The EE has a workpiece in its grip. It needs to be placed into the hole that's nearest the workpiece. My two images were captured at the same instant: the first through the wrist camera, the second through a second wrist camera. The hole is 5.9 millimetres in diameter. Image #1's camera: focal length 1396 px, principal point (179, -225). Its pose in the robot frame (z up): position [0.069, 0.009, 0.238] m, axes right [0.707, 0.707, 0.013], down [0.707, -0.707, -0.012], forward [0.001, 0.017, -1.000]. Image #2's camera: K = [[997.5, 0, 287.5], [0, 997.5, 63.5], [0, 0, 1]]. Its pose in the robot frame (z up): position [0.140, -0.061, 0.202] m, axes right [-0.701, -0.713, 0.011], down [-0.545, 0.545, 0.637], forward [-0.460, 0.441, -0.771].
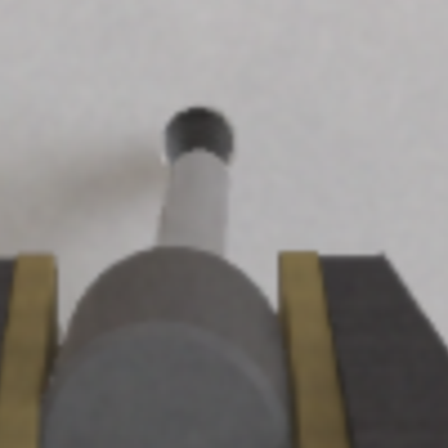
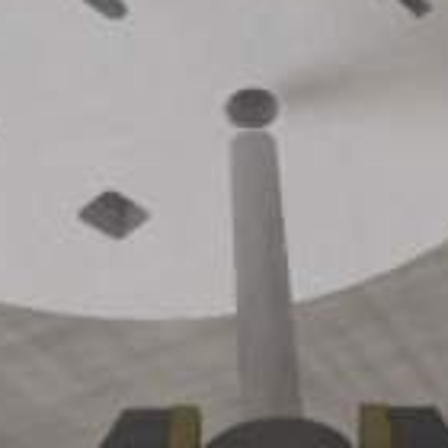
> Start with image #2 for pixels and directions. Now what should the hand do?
Tilt the workpiece's tail end 4 deg left, pivoting on its tip. Move the workpiece 1 mm farther from the camera. Then push it straight in.
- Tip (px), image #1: (199, 181)
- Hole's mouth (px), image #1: (198, 143)
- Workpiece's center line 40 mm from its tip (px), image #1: (167, 411)
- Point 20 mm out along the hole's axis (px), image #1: (205, 217)
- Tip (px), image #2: (252, 147)
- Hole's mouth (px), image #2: (253, 110)
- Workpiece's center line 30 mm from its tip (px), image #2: (272, 419)
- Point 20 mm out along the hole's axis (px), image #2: (249, 259)
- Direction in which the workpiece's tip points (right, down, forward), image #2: [-0.08, -0.63, 0.77]
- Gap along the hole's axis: 7 mm
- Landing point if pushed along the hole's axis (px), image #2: (254, 102)
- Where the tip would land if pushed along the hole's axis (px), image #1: (196, 158)
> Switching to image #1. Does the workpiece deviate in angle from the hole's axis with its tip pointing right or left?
Right
